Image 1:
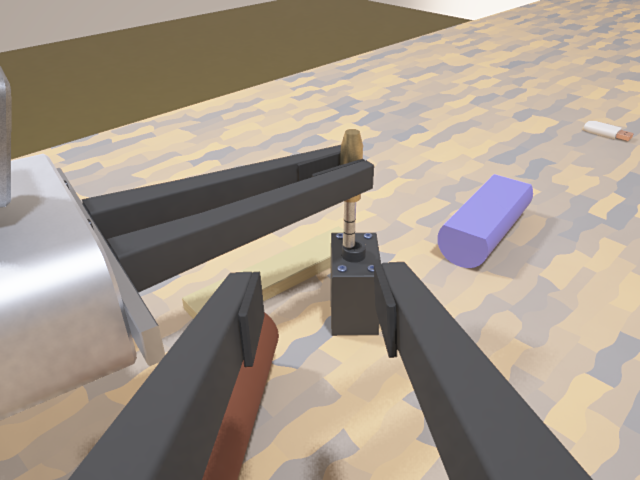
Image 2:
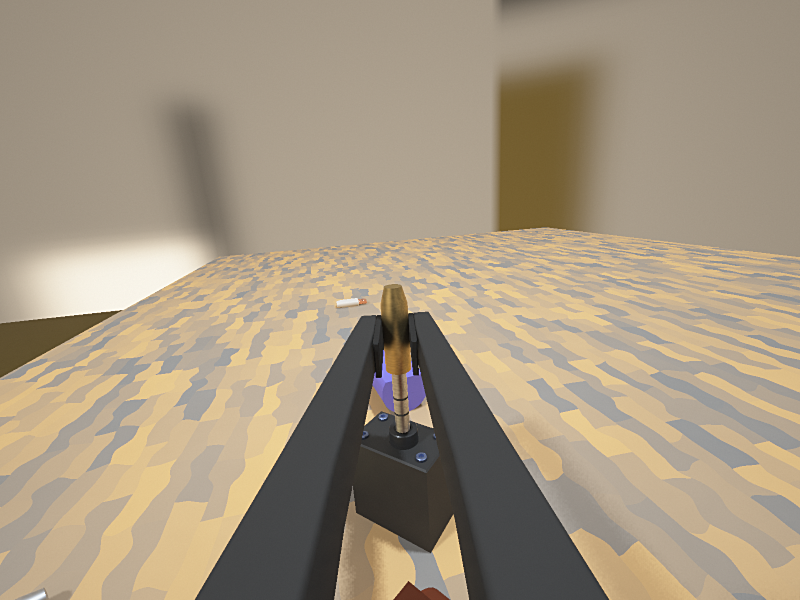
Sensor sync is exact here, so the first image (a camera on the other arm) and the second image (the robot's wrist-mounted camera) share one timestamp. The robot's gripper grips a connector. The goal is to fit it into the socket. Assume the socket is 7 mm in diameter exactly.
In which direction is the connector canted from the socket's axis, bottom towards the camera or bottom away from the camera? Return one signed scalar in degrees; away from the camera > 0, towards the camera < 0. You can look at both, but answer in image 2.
0
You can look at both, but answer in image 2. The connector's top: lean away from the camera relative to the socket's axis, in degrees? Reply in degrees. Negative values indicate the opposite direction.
0
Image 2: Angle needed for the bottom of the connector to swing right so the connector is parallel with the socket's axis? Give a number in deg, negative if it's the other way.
0
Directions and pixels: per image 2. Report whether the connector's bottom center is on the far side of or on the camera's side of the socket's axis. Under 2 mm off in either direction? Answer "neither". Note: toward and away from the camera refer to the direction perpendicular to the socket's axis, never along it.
camera's side
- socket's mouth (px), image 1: x=354, y=245
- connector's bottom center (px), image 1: x=348, y=245
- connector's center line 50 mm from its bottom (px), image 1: x=351, y=161
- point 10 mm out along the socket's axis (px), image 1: x=354, y=230
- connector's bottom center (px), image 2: x=403, y=430
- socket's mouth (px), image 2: x=403, y=427
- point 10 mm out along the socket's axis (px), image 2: x=401, y=408
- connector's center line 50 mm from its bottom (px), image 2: x=395, y=323
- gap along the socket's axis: 1.3 mm
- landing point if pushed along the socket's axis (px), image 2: x=403, y=432
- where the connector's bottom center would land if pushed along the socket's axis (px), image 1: x=348, y=247
